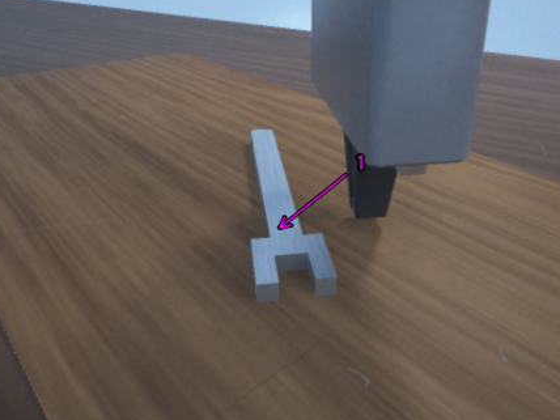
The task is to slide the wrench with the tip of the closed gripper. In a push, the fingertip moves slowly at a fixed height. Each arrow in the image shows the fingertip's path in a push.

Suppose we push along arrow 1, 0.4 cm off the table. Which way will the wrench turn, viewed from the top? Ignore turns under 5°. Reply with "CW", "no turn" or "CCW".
CW

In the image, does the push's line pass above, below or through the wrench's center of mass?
Below it

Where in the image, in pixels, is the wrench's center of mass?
(276, 198)

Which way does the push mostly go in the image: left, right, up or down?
left
